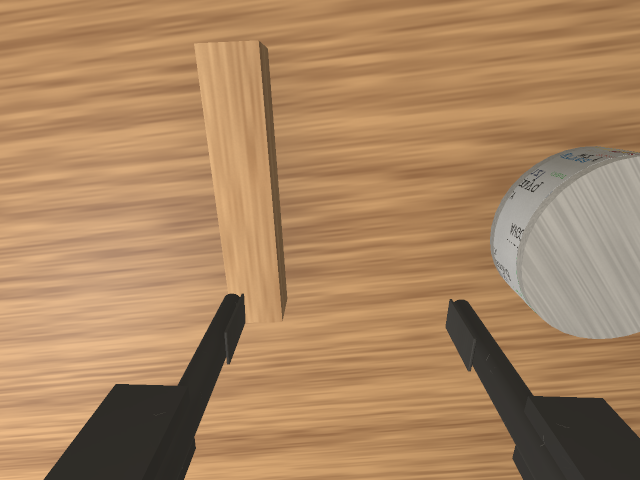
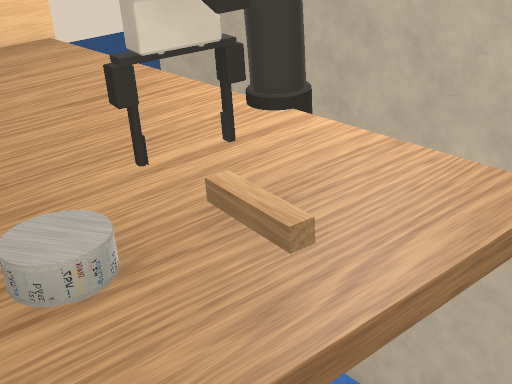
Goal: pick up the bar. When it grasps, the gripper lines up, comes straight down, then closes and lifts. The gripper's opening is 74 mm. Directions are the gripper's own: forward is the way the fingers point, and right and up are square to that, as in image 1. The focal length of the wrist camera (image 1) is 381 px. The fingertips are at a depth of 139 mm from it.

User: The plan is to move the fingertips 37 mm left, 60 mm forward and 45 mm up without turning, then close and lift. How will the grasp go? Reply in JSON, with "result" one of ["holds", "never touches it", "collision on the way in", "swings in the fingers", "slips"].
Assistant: {"result": "holds"}
